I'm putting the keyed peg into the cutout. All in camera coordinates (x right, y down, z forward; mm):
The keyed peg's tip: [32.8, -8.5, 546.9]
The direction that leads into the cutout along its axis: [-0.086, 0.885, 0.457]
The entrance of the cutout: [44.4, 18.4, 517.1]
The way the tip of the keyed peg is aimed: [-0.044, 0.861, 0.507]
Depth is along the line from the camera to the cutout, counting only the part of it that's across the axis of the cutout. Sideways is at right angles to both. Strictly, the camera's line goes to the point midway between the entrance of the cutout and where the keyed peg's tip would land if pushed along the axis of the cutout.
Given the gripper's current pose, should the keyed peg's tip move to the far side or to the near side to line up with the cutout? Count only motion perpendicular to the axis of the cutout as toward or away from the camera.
near side
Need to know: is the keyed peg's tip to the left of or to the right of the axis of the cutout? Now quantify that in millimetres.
left, 17.3 mm
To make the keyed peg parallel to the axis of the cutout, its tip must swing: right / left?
left
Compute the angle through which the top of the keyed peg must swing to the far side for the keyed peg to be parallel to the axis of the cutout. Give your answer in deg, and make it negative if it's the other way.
3.5
